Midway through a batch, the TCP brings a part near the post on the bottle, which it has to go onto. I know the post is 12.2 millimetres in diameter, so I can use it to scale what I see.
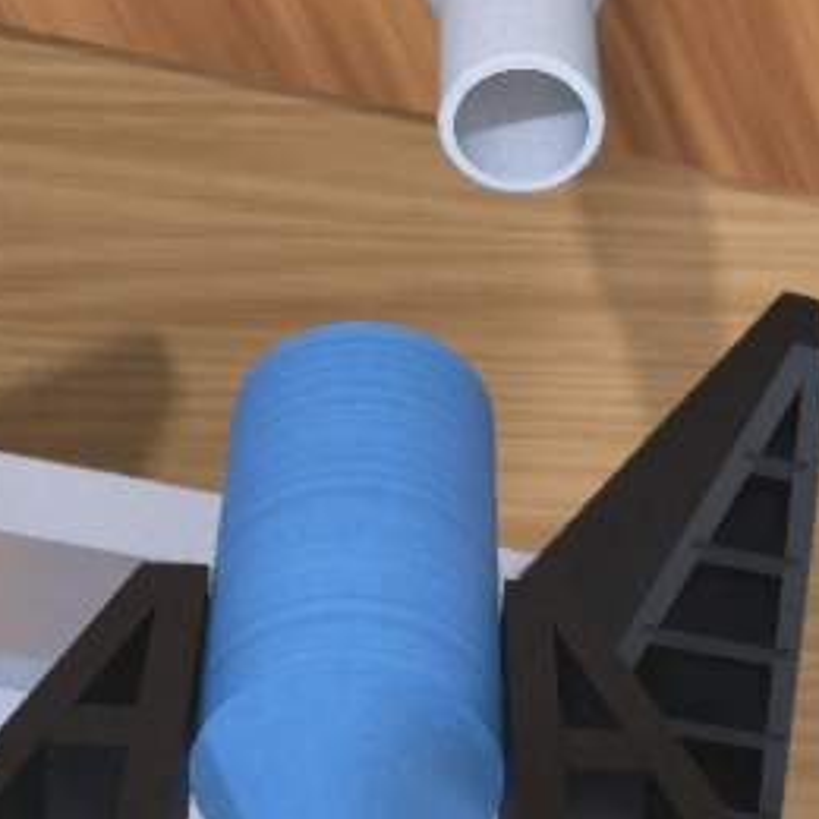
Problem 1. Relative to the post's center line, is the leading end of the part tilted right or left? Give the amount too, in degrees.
0°

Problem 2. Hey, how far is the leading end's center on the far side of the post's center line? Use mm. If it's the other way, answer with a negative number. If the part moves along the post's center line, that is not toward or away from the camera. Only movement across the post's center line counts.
11

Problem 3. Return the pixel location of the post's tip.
(521, 126)

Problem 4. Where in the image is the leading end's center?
(363, 423)

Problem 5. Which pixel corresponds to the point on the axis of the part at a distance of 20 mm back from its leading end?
(353, 641)

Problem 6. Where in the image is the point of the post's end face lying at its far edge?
(519, 193)

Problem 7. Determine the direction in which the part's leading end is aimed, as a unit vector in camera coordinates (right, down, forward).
[0.01, -0.49, 0.87]

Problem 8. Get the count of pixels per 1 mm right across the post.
13.6

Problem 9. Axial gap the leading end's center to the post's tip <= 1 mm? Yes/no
No

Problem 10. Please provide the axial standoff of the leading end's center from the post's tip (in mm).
20

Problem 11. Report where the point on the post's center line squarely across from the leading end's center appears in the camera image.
(528, 291)

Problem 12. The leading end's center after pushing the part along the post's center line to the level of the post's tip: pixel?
(372, 250)

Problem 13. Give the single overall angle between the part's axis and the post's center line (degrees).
0
